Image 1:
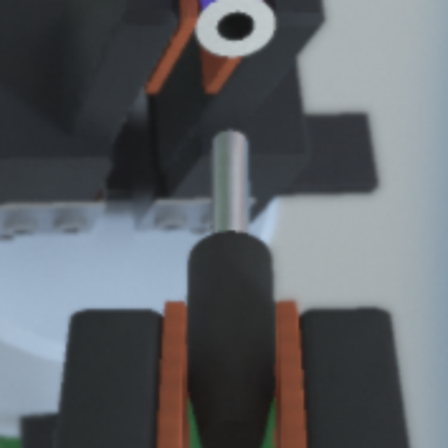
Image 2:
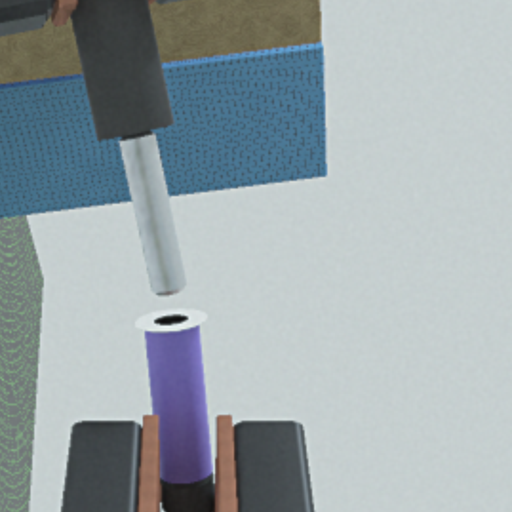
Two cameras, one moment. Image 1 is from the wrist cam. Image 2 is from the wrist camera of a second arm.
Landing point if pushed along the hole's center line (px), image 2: (176,350)
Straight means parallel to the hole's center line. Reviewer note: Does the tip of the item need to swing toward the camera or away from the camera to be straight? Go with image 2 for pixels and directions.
The tip needs to swing 3° away from the camera.
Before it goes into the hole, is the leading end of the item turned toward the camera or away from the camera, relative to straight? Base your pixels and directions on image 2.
toward
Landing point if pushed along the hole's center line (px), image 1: (223,100)
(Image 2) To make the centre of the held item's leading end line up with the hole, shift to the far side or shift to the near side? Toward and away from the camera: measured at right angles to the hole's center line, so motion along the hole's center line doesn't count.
Far side
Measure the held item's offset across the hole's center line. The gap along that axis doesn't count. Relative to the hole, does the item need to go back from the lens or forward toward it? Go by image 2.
Back from the lens, 11.2 mm.
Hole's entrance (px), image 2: (171,320)
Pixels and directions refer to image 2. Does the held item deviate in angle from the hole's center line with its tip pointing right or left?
Right
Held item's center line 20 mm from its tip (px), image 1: (230,277)
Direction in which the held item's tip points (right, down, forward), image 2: [0.21, 0.98, 0.03]
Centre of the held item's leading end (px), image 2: (170,292)
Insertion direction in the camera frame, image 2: [0.09, 0.99, 0.08]
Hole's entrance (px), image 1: (235,26)
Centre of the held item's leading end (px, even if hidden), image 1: (229,140)
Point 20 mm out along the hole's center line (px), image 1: (258,158)
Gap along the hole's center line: 0.65 cm
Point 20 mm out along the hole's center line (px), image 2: (155,157)
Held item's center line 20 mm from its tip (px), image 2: (132,114)
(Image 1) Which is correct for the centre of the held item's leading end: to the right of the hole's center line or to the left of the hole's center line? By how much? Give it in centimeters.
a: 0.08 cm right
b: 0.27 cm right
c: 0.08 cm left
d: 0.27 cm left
d
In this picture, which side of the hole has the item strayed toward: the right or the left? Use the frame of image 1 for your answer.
It has strayed toward the left.
